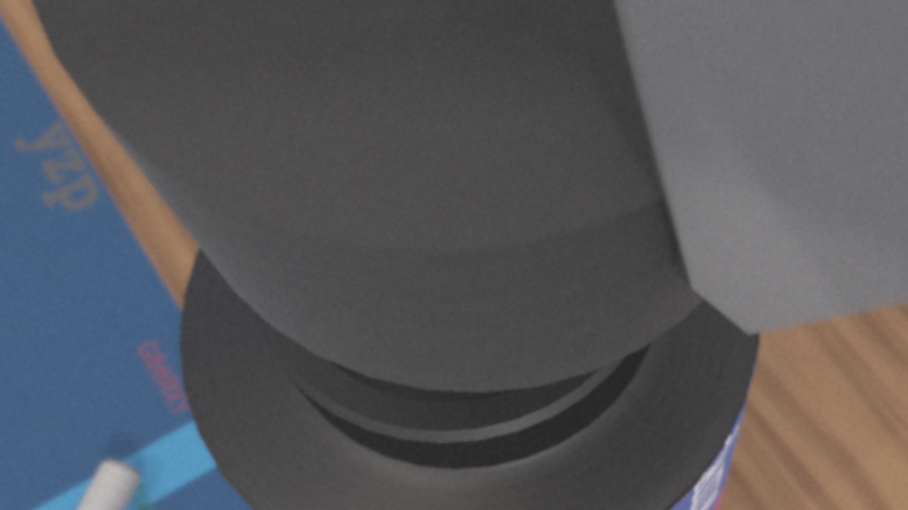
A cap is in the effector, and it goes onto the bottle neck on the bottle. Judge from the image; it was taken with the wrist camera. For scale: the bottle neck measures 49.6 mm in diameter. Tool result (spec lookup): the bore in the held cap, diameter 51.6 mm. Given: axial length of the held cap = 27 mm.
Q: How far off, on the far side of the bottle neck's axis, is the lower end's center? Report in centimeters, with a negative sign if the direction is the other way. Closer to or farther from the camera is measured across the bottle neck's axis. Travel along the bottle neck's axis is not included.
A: -0.3
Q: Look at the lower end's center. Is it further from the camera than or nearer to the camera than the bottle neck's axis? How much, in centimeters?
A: 0.3 cm nearer
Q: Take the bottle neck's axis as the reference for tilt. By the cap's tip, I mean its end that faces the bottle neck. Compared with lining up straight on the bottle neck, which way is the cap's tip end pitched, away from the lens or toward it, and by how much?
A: Away from the lens, 5°
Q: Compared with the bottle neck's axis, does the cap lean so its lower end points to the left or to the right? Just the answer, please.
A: Left
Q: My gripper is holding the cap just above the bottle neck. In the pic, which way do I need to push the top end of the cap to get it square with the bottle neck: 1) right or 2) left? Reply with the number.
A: 2
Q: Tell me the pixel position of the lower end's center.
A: (482, 115)
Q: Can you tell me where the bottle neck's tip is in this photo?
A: (456, 246)
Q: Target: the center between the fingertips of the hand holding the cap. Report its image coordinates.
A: (470, 24)
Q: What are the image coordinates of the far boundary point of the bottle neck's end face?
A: (416, 92)
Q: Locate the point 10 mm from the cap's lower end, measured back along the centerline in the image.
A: (471, 47)
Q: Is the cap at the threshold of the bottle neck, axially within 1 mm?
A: No
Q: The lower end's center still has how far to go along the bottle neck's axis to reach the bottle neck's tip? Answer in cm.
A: 2.6 cm
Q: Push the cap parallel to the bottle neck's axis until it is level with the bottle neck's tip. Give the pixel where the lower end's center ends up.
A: (514, 255)
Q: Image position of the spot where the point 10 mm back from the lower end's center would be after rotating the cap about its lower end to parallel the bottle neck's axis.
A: (465, 41)
